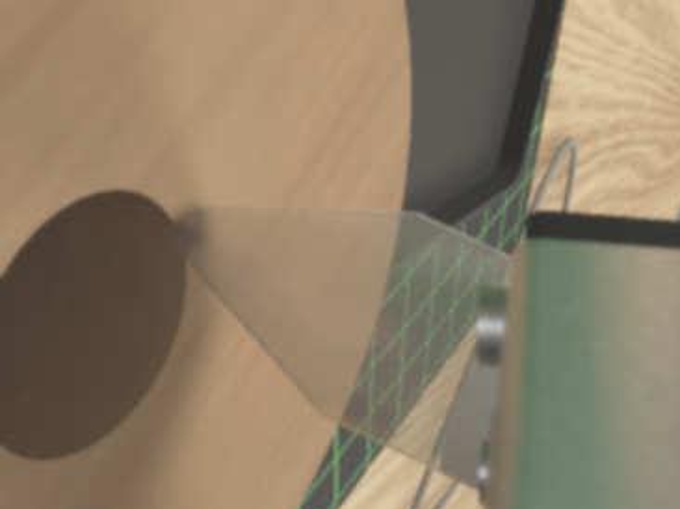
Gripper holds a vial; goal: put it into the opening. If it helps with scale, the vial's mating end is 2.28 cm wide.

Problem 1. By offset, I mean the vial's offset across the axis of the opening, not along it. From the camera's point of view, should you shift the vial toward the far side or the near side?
The near side
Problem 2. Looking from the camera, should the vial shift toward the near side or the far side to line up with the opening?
Near side
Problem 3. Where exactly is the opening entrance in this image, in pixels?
(95, 328)
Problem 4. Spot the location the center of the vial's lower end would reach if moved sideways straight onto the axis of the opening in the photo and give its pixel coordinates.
(98, 330)
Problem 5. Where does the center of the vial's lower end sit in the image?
(195, 230)
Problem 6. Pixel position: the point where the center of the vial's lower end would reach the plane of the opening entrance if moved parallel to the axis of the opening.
(192, 229)
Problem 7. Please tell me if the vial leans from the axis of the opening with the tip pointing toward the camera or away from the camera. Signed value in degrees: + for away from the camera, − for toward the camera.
-3
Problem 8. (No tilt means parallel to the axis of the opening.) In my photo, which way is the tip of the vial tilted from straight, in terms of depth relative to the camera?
Toward the camera
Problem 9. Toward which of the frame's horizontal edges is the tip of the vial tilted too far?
Toward the top edge
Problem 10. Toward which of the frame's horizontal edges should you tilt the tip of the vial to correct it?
Toward the bottom edge
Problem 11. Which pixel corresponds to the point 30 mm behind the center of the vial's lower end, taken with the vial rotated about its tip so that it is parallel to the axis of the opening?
(463, 337)
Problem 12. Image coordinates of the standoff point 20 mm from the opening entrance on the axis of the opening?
(289, 408)
